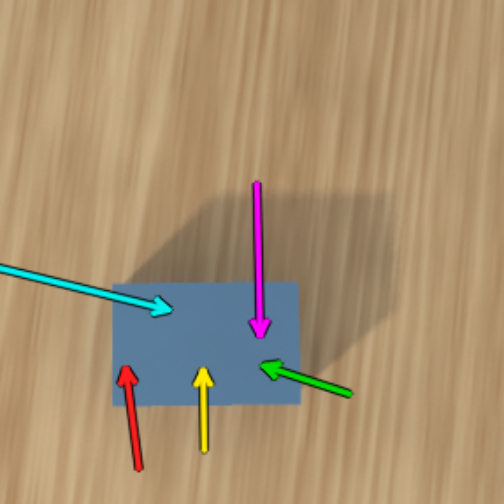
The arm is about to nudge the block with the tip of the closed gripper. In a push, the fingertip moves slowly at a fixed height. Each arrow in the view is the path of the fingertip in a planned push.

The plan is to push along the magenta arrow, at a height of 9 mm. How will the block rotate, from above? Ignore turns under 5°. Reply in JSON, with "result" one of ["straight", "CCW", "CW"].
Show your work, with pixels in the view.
The push goes from [256, 184] to [260, 335].
In the view, it goes mostly down.
The center of mass is at [204, 344].
The push's line passes right of the center of mass.
Pushing down, right of the center of mass, turns it clockwise.
Answer: {"result": "CW"}
